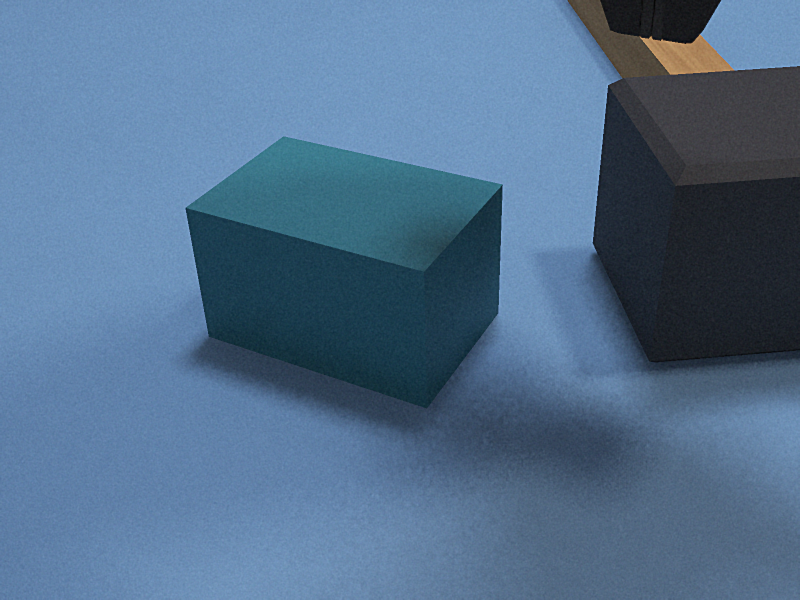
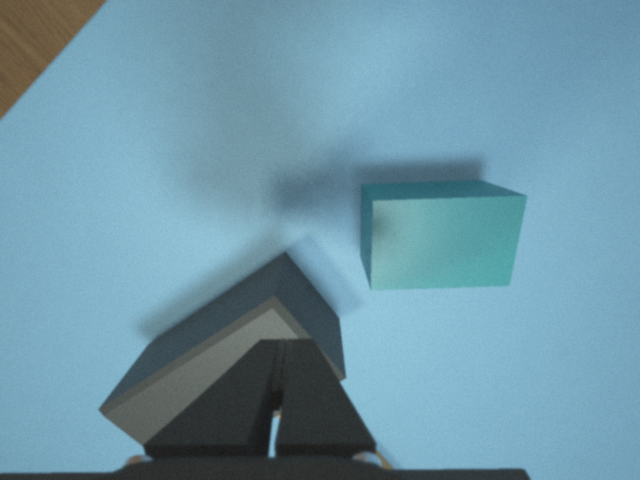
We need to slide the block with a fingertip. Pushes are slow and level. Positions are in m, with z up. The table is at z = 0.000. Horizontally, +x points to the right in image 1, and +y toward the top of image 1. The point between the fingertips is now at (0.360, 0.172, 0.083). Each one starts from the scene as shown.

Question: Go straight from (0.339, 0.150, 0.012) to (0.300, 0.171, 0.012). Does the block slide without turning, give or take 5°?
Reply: No

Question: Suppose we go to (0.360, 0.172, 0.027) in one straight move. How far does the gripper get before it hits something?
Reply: About 0.031 m

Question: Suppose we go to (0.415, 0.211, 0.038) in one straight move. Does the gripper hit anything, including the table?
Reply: Yes
